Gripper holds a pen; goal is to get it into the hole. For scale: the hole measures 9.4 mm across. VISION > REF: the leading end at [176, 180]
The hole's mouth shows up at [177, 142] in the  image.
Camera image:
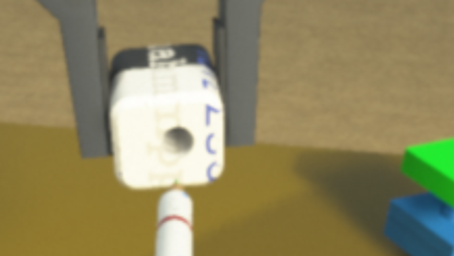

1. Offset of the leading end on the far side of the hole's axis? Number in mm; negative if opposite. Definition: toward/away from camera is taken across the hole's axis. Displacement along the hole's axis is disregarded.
0.5

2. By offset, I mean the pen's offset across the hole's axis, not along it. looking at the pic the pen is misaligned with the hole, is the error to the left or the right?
to the left

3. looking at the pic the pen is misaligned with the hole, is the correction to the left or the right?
to the right

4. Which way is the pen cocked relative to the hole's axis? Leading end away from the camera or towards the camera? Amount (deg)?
Away, 5°

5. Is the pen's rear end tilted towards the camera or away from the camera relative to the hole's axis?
Towards
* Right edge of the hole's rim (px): [194, 139]
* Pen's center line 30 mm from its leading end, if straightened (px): [184, 242]
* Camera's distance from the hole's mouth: 27.7 cm
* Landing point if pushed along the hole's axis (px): [171, 145]
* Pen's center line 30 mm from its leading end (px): [174, 234]
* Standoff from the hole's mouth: 19.0 mm
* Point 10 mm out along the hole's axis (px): [180, 160]
